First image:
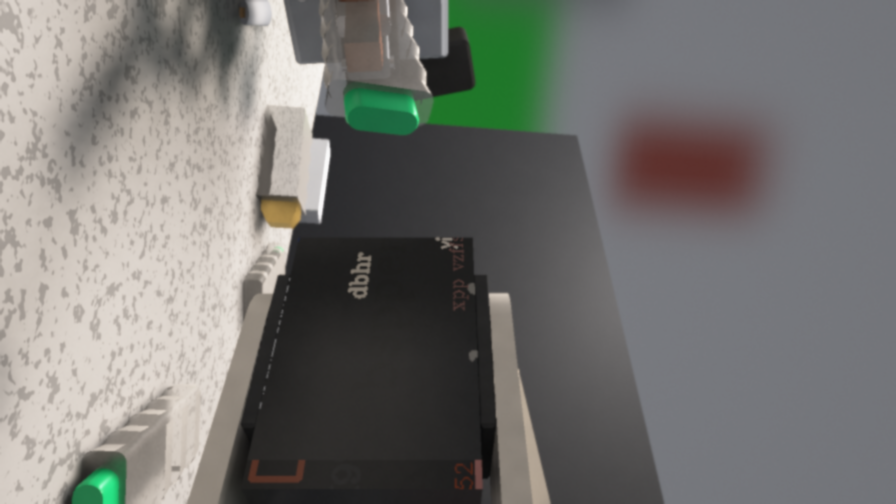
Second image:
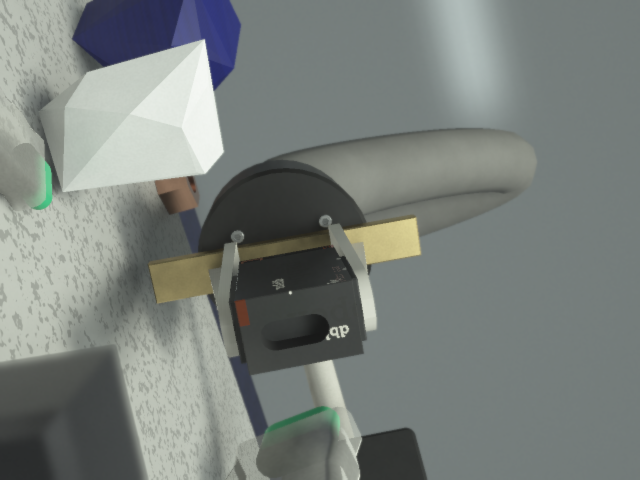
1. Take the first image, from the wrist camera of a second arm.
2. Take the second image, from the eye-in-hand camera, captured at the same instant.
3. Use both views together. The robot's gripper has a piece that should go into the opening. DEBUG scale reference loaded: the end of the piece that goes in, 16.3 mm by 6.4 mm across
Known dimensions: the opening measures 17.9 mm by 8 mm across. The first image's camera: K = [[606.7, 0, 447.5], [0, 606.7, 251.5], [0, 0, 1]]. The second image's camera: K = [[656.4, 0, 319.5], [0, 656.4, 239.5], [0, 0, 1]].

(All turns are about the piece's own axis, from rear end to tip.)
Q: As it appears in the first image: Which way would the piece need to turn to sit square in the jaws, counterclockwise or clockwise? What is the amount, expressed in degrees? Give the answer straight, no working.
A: Counterclockwise, 15°

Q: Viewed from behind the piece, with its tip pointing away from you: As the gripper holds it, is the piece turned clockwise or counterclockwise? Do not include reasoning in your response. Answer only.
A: Counterclockwise

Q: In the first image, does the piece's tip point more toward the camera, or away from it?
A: Toward
